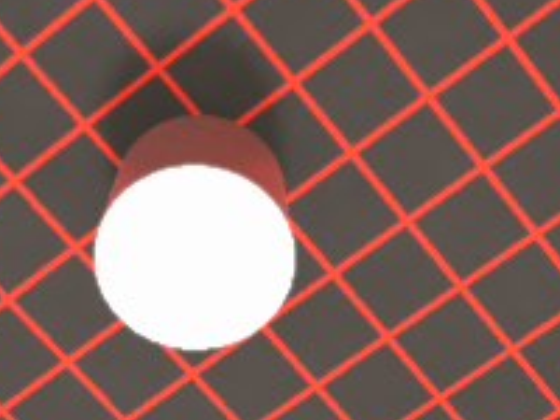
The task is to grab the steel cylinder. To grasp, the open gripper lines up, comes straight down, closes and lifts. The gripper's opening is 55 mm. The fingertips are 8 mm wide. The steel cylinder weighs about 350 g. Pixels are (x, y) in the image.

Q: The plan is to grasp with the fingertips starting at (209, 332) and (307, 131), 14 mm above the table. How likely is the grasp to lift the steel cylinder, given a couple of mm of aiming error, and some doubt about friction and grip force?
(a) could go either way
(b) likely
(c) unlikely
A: a
